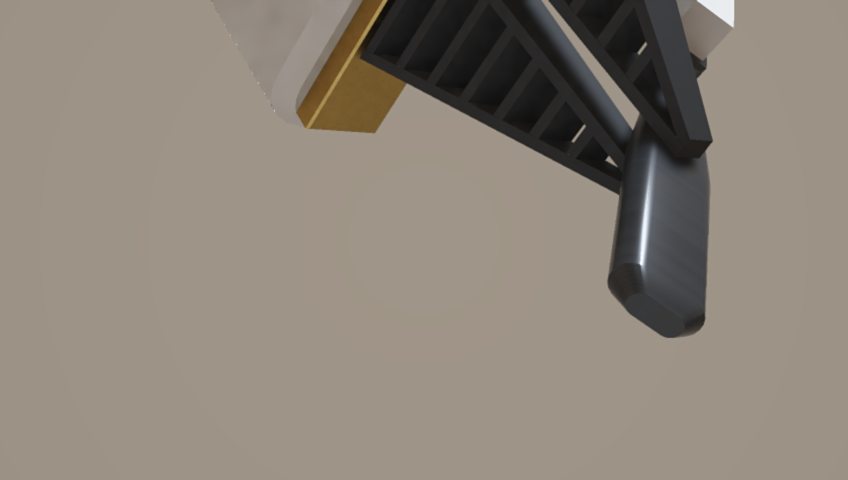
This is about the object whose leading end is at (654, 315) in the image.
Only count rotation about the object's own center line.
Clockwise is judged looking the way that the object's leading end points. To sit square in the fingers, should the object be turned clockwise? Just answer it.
Yes
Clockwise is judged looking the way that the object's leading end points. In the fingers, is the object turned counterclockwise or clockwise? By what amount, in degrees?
Counterclockwise, 5°
